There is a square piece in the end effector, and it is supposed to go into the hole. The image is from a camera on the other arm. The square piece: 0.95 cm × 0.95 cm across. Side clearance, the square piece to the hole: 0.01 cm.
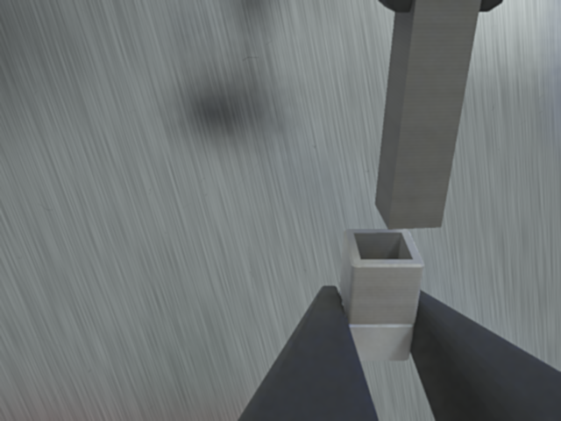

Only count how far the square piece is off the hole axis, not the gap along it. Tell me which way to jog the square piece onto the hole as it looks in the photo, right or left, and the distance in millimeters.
Left, 3.8 millimeters
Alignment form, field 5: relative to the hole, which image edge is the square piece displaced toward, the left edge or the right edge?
Right edge
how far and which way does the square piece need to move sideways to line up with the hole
3.8 mm left
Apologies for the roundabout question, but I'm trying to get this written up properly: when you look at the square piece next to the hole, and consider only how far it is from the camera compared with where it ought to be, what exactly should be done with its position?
Move it farther from the camera
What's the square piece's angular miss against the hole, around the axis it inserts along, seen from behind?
4.3 degrees counterclockwise
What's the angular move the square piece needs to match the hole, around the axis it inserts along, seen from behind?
4.3 degrees clockwise
